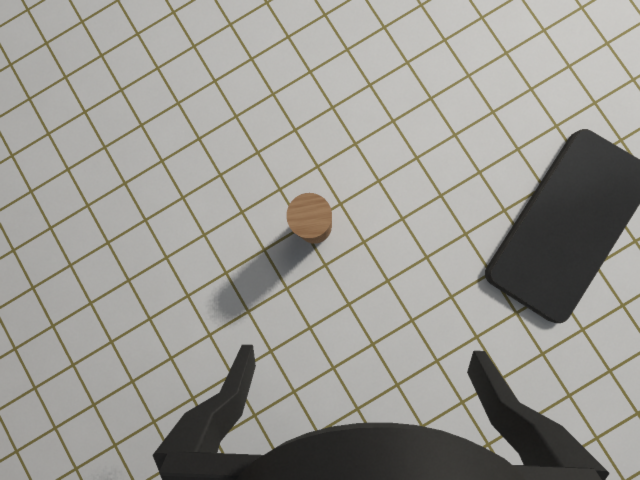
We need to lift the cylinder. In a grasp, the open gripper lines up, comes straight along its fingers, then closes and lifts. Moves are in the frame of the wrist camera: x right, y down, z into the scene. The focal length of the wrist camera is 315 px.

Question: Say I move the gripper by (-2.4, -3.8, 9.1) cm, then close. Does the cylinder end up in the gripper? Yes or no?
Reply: No

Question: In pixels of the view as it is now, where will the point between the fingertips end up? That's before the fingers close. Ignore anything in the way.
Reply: (309, 254)

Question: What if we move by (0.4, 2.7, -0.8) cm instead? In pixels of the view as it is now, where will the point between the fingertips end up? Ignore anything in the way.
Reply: (373, 438)

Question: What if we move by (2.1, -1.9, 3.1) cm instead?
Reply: (394, 297)

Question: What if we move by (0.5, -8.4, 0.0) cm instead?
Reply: (372, 152)
